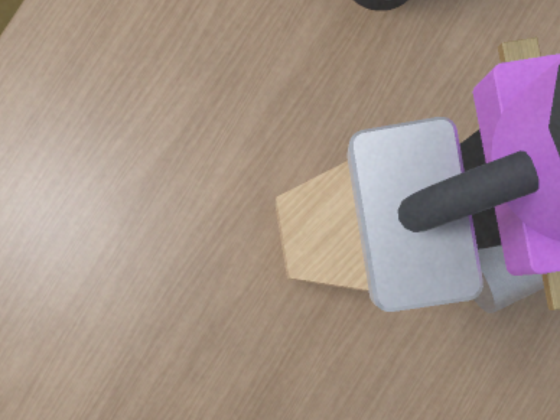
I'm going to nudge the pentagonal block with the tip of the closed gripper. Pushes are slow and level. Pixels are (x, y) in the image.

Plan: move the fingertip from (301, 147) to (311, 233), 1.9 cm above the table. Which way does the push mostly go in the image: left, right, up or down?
down

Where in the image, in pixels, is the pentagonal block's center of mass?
(335, 231)

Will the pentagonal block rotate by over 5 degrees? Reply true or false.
true
